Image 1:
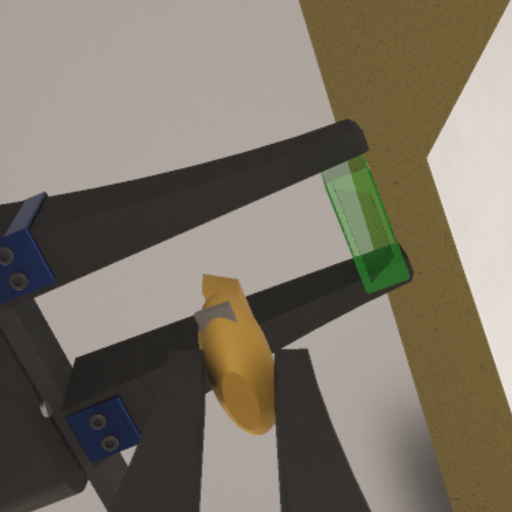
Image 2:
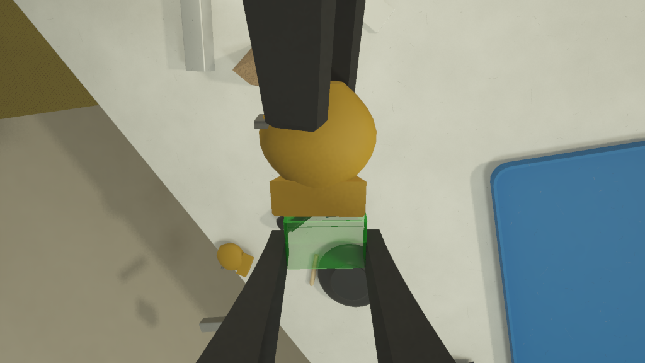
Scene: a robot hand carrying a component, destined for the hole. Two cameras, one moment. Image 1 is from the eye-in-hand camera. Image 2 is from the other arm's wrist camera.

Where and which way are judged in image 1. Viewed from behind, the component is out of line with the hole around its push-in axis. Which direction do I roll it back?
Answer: Counterclockwise
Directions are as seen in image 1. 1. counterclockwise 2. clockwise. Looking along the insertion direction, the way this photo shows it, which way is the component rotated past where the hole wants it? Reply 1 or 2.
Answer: 2
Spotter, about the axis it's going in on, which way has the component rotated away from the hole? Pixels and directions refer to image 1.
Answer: Clockwise
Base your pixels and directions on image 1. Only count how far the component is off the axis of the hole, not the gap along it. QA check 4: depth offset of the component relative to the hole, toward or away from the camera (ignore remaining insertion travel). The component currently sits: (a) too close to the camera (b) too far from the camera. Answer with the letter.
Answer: b
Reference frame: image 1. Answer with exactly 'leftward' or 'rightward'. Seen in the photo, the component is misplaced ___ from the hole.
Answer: leftward
